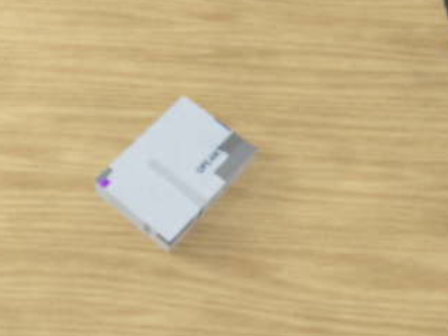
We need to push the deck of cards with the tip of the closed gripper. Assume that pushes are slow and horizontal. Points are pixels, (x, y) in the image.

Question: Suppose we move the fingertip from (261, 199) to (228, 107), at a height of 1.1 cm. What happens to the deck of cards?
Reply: It slides, and turns counterclockwise by about 30° (seen from above).
